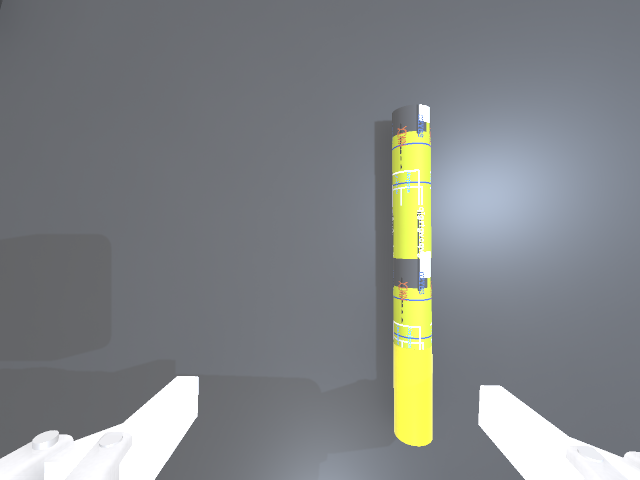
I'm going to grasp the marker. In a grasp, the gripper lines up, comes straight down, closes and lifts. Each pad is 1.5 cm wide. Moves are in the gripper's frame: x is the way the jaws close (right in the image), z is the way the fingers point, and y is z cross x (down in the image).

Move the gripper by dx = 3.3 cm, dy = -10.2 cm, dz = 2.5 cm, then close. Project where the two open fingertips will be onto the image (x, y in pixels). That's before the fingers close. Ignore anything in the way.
(302, 136) and (531, 144)

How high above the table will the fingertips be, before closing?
0.6 cm

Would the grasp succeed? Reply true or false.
true

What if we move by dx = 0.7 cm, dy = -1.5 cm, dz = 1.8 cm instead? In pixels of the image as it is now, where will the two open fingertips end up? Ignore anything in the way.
(233, 337) and (474, 345)

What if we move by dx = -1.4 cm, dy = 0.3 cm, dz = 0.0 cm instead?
(159, 404) and (440, 412)

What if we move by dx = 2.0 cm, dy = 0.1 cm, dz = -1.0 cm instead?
(245, 419) and (555, 428)

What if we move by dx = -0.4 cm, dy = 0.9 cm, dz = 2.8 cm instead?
(214, 383) and (437, 390)
